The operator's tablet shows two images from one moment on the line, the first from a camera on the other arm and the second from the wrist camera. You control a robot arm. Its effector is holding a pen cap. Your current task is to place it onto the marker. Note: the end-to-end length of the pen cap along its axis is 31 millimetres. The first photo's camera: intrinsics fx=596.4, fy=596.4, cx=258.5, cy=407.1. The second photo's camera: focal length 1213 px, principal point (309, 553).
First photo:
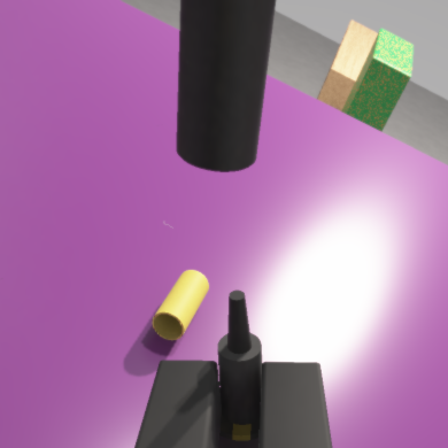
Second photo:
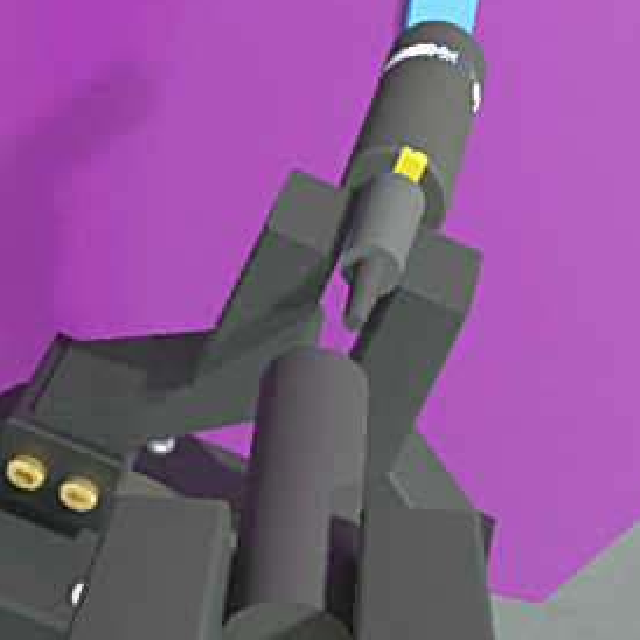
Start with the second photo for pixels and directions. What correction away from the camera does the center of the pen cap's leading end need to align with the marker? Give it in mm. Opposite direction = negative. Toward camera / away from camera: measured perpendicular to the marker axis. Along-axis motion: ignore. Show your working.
The second photo: leading end at (314, 387), marker at (352, 322)
The first photo: leading end at (216, 155), marker at (236, 295)
Let g be the gap along the axis, d the offset away from the second photo's camera, and s the offset to the right in the second photo
s ≈ -1.6 mm
In the second photo it looks 6.8 mm out along the axis: 0.62 g + 0.78 d + 0.01 s = 6.8
In the first photo it looks 17.7 mm out along the axis: 0.79 g - 0.61 d + 0.01 s = 17.7
Solving: g = 18.1 mm, d = -5.6 mm
Answer: 5.6
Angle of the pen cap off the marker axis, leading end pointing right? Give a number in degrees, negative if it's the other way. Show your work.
Leading end at (314, 387)
20 mm back along its center line: (298, 542)
If it were straight, that would be at (262, 539)
The difference has a component of 34.8 px right
At about 11.99 px/mm, that's 34.8 / 11.99 = 2.9 mm
Its tail end leans asin(2.9 / 20) = 8° that way, so its leading end points left
Answer: -8
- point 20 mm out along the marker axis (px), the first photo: (229, 160)
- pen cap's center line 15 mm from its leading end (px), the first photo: (226, 19)
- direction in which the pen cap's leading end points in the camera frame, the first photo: [-0.13, 0.70, 0.71]
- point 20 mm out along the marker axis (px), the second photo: (312, 446)
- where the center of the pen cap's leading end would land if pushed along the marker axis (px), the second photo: (352, 277)
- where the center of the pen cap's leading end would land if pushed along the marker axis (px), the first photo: (224, 272)
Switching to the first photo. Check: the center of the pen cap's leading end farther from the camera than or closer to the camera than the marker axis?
farther
